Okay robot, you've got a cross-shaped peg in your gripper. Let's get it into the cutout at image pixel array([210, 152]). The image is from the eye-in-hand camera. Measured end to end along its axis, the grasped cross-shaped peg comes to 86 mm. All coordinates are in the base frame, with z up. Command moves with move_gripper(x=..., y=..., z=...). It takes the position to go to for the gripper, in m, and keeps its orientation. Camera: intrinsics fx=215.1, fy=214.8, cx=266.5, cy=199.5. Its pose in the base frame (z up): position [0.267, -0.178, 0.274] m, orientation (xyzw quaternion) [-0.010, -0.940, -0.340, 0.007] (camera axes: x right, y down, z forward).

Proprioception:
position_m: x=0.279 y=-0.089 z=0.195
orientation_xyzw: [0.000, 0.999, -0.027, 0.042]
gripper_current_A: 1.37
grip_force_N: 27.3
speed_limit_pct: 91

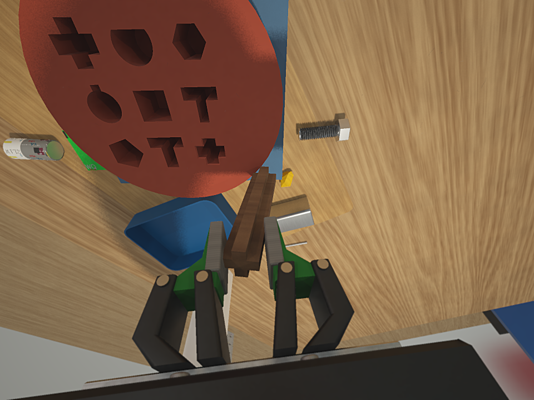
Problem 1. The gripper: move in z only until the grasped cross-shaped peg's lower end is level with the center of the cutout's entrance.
move_gripper(x=0.279, y=-0.089, z=0.191)

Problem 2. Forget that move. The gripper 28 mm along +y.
move_gripper(x=0.279, y=-0.061, z=0.195)
